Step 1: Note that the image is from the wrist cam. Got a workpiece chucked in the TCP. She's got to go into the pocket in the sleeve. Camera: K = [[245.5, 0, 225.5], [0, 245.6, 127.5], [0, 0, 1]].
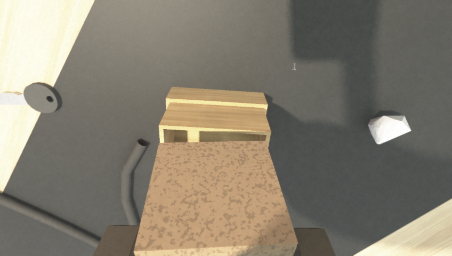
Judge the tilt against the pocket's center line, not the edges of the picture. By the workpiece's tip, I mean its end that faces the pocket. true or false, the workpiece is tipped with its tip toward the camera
true
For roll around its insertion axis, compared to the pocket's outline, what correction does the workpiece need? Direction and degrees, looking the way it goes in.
Clockwise 2°
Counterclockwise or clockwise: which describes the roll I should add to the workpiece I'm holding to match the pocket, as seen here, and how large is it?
Clockwise, 2°.
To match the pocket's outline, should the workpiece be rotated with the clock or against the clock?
with
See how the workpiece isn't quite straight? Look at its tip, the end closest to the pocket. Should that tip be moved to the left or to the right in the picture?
Right
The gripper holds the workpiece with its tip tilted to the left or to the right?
The tip is tilted to the left.
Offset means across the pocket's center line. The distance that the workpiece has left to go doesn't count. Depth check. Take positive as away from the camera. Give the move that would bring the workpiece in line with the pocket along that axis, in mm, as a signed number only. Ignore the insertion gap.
+5
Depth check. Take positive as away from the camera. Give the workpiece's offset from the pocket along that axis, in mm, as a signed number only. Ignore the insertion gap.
-5
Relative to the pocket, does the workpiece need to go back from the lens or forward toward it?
Back from the lens, 5 mm.
